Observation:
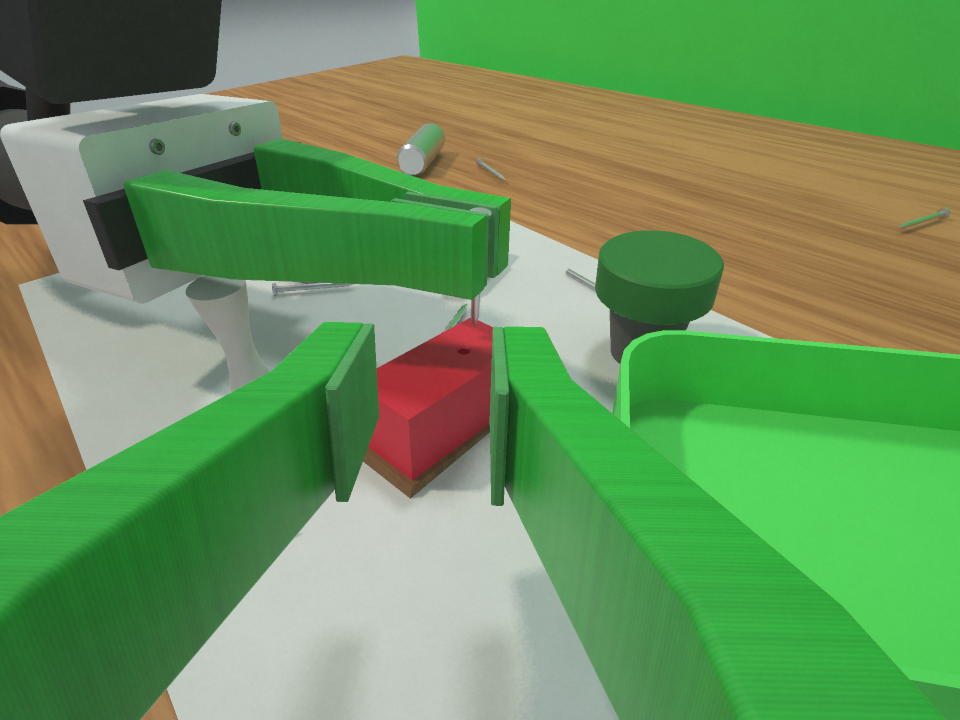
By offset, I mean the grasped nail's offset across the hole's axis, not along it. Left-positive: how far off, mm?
-3.7 mm
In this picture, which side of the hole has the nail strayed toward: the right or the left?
It has strayed toward the right.
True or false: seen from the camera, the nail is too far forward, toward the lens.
True
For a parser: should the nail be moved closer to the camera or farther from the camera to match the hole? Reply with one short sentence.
It should be moved farther from the camera.
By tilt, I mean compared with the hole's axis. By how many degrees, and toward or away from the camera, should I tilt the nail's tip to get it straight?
6 degrees, toward the camera.
